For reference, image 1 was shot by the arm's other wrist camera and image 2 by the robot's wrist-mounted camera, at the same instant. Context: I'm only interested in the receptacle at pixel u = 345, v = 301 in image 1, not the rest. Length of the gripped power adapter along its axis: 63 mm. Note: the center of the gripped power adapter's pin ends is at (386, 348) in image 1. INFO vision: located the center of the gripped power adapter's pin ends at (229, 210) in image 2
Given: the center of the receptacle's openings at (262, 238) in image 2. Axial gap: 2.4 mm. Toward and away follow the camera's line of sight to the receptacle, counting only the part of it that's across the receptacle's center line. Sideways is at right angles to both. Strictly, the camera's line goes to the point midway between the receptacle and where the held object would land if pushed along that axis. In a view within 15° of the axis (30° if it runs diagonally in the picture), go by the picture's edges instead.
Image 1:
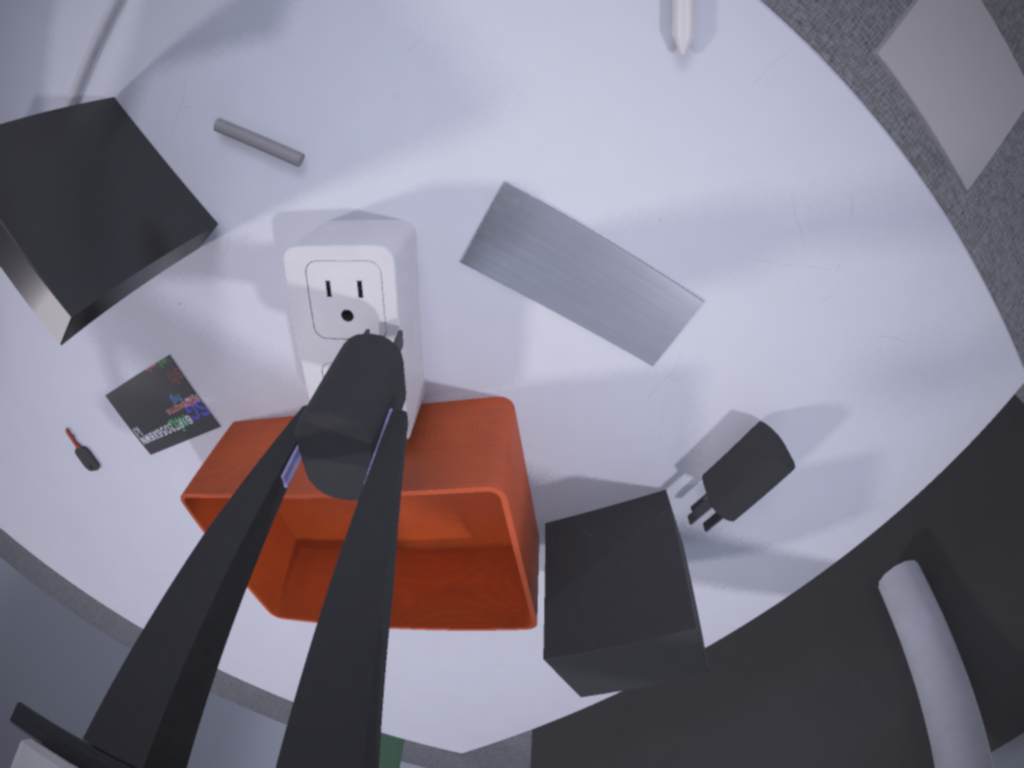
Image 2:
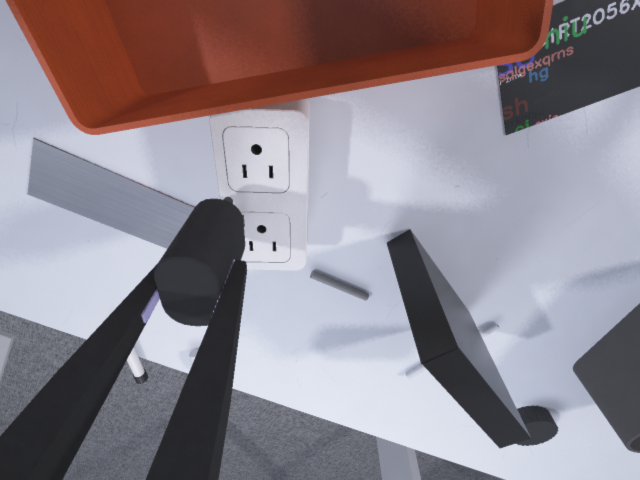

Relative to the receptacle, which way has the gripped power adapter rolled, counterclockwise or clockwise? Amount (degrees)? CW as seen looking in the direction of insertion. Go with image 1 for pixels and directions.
0°
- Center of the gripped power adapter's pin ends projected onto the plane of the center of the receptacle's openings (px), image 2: (230, 208)
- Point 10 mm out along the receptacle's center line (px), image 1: (336, 313)
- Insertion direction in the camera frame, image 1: [0.06, -0.55, 0.83]
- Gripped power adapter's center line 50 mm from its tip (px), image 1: (348, 431)
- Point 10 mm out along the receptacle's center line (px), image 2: (259, 249)
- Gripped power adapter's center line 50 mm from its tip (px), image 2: (199, 272)
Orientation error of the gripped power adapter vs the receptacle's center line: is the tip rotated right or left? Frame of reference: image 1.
Left
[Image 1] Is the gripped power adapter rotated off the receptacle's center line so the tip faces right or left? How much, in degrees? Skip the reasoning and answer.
Left, 2°
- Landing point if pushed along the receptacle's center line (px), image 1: (387, 345)
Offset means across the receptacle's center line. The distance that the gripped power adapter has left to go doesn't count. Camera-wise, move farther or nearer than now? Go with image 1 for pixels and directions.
Nearer
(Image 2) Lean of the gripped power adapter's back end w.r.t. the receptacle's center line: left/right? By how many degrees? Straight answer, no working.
Left, 2°
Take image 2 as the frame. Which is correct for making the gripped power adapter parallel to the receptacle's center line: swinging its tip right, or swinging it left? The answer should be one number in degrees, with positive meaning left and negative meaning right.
2
